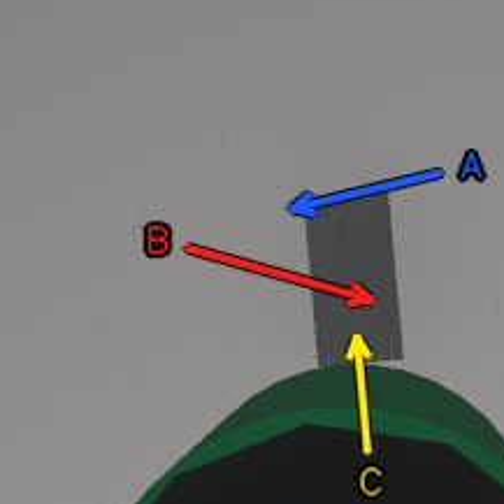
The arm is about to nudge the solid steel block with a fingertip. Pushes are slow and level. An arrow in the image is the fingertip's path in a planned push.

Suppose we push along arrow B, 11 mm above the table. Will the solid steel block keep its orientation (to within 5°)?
No
